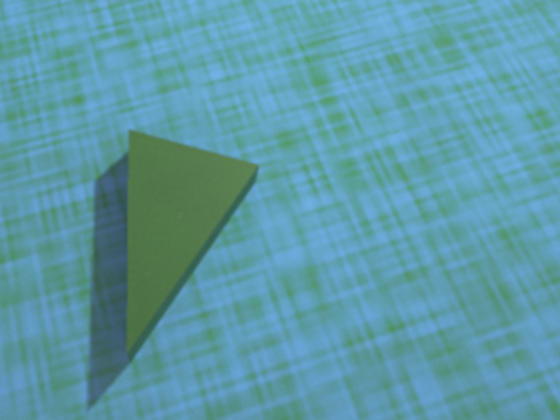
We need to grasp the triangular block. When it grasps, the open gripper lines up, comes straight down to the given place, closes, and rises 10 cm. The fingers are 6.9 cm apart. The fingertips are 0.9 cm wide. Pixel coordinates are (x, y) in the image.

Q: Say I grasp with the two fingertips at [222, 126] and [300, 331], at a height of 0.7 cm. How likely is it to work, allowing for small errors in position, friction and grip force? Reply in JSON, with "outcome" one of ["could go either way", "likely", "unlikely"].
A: {"outcome": "could go either way"}
